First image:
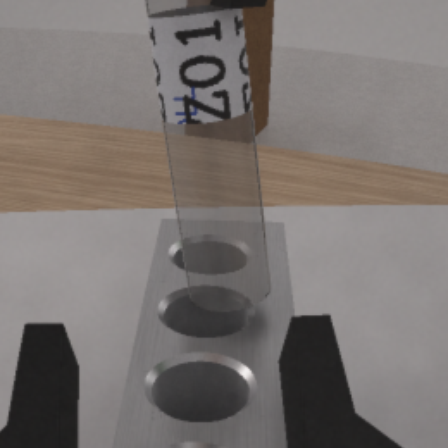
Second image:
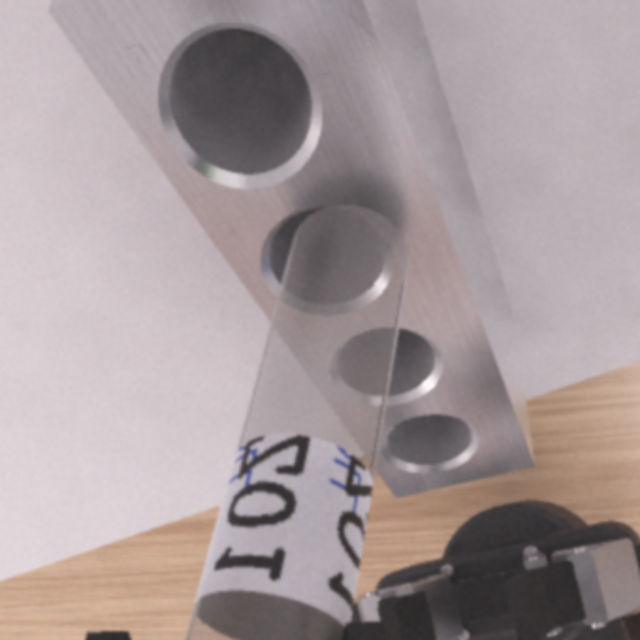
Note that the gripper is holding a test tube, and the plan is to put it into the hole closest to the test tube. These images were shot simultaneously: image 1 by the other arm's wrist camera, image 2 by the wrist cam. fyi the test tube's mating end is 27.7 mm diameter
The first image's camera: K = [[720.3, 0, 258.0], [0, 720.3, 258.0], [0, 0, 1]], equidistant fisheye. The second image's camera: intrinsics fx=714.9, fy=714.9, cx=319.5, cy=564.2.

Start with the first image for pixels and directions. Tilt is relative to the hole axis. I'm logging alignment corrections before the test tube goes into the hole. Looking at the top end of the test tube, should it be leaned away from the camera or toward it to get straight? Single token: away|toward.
toward
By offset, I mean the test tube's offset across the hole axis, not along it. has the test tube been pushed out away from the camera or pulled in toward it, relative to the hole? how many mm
pushed out away from the camera, 3.6 mm
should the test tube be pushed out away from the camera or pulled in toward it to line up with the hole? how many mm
pulled in toward the camera, 3.6 mm
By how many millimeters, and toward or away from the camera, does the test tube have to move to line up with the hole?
3.6 mm toward the camera.
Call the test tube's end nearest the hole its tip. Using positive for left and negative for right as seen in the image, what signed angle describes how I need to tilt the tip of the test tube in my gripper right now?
8°
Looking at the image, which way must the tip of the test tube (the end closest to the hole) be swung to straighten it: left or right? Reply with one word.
left
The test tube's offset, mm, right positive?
8.2 mm
